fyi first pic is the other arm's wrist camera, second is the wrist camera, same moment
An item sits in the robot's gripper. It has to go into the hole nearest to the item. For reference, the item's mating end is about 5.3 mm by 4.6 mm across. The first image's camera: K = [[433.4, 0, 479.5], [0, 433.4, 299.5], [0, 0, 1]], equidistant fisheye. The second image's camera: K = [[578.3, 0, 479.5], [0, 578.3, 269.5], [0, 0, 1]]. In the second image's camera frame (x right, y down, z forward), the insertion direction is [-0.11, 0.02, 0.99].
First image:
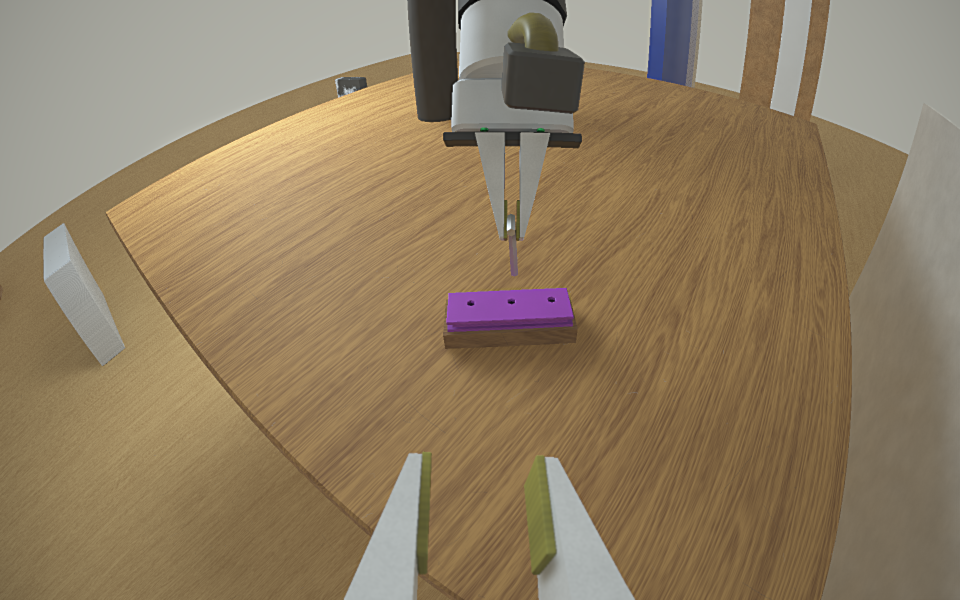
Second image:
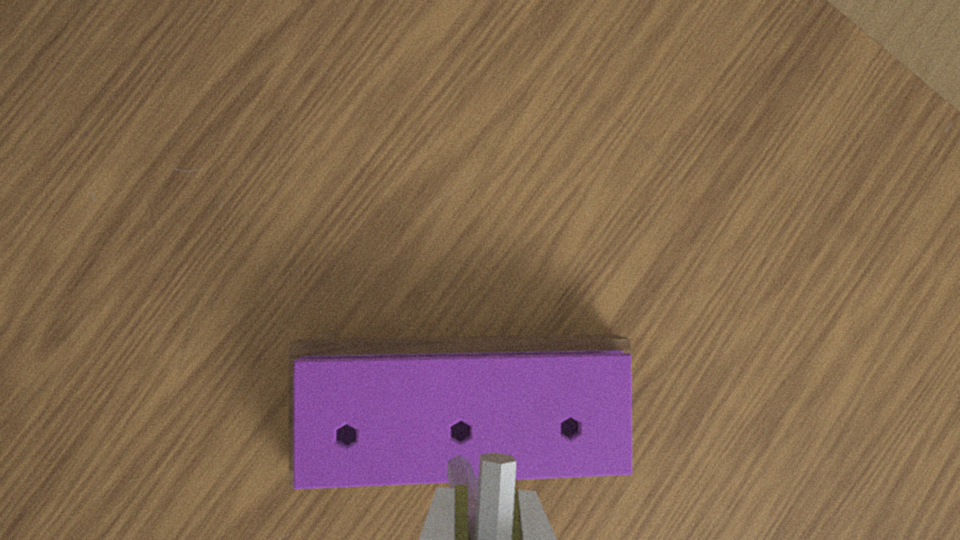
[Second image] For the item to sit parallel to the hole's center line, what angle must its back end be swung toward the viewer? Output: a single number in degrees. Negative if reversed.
1
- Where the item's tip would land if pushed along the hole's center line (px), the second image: x=451, y=438
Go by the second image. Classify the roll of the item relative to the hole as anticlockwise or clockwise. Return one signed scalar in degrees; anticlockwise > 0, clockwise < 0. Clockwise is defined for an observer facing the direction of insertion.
-4
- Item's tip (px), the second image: x=458, y=466
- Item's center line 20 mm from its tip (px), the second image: x=470, y=504
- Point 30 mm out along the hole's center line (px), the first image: x=511, y=265
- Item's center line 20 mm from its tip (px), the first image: x=513, y=248
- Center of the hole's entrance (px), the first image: x=511, y=301
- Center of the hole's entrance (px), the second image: x=460, y=432
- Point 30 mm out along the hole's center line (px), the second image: x=472, y=473
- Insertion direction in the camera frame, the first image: [0.06, 0.76, 0.65]
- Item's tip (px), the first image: x=514, y=274
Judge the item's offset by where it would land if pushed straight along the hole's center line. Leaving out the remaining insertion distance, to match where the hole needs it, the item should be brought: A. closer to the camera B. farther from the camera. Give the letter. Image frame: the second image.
A
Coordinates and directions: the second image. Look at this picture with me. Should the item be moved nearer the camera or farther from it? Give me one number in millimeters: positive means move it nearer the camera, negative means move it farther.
+0.8 mm
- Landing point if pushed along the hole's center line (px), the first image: x=514, y=299
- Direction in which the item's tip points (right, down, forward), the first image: [0.10, 0.76, 0.65]
